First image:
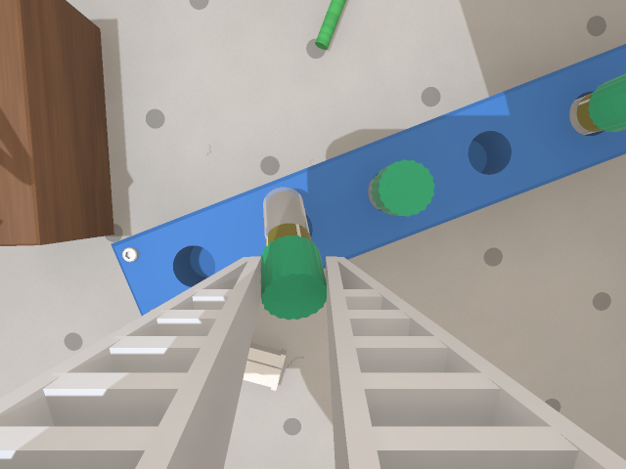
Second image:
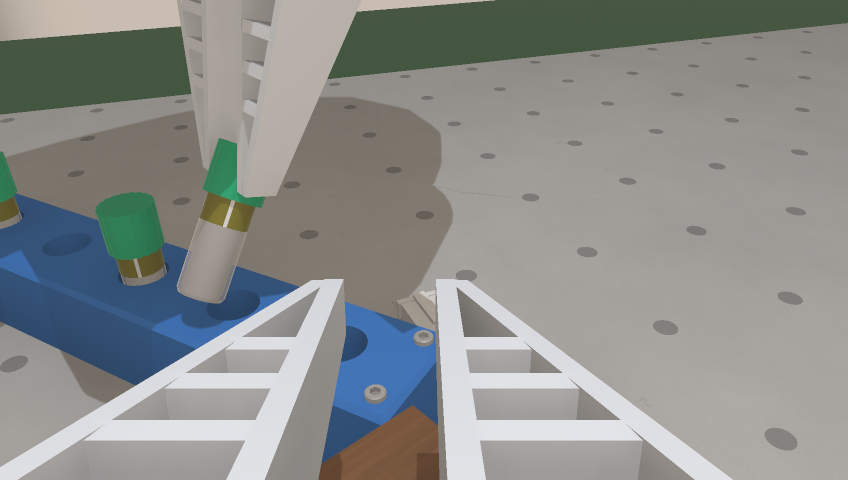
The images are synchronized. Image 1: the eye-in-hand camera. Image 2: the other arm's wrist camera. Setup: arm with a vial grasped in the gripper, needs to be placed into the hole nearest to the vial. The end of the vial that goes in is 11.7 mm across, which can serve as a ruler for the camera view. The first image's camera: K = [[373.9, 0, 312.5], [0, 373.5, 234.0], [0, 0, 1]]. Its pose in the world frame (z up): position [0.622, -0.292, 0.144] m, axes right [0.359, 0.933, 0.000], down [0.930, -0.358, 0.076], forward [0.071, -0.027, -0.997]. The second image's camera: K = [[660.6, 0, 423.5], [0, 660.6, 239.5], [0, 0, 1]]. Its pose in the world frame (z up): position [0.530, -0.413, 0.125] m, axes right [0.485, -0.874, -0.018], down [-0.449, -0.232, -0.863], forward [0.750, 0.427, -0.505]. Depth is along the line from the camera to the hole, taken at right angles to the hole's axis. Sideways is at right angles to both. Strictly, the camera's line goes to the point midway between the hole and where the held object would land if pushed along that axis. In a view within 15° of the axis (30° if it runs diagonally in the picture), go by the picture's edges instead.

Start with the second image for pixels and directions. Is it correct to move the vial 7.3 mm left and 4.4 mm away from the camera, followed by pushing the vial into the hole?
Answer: No. That move goes the wrong way. Tilt the vial's back end 29° left and 20° toward the camera, pivoting on its tip. Move the vial 7.3 mm right and 4.4 mm away from the camera. Then guide it straight in.
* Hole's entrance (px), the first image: [291, 229]
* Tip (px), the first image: [283, 202]
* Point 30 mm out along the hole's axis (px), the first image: [283, 237]
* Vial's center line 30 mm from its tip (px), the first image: [292, 273]
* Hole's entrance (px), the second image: [233, 304]
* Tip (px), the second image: [199, 296]
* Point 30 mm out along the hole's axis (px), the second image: [212, 200]
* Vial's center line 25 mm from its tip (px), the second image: [232, 198]
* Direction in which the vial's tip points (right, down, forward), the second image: [-0.32, 0.95, 0.03]
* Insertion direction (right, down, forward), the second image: [0.02, 0.86, 0.50]
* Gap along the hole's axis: 7.6 mm
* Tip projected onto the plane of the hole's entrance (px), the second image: [205, 321]
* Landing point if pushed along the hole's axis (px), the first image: [284, 202]
